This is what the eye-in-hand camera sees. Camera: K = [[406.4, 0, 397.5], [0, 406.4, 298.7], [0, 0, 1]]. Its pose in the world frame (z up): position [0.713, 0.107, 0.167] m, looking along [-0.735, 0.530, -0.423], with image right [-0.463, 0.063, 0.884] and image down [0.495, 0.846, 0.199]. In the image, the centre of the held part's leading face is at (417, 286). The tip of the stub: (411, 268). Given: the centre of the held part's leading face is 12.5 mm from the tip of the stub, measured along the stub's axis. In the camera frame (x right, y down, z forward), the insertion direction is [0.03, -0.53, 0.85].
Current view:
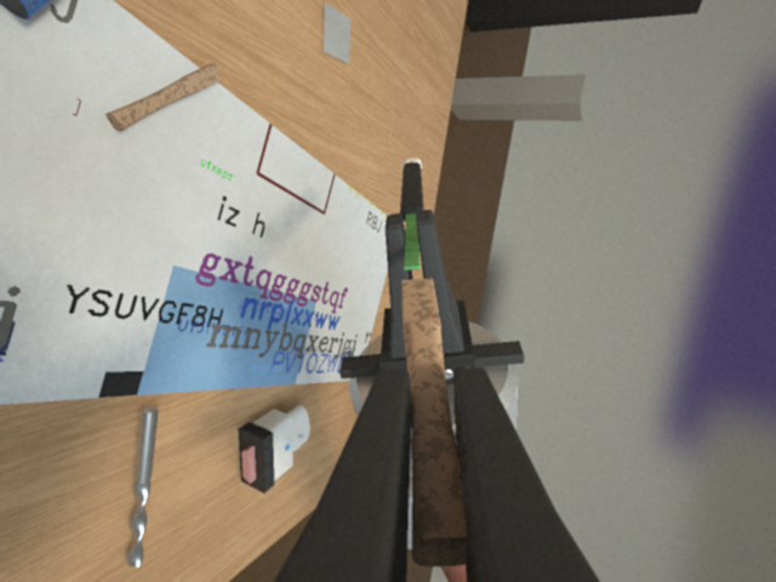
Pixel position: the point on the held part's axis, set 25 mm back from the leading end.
(422, 334)
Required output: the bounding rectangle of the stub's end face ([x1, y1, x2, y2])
[403, 266, 420, 270]
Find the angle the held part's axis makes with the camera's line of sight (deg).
30
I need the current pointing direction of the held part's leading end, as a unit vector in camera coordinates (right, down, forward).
[-0.01, -0.53, 0.85]
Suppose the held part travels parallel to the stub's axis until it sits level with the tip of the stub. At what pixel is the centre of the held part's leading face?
(417, 268)
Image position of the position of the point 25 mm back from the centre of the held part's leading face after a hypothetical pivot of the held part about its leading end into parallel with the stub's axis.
(418, 334)
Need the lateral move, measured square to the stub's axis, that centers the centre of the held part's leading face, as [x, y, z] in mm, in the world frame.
[0.8, 0.0, -1.5]
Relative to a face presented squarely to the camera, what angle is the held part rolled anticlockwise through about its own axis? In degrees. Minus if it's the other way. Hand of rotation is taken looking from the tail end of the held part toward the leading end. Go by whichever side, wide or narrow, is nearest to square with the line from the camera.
-2
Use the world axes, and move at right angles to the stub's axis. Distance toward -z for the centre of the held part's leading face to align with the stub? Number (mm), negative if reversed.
1.5
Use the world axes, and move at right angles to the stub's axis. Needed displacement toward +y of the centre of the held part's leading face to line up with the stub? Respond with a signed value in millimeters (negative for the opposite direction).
0.0
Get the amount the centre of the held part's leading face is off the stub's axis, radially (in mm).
1.7
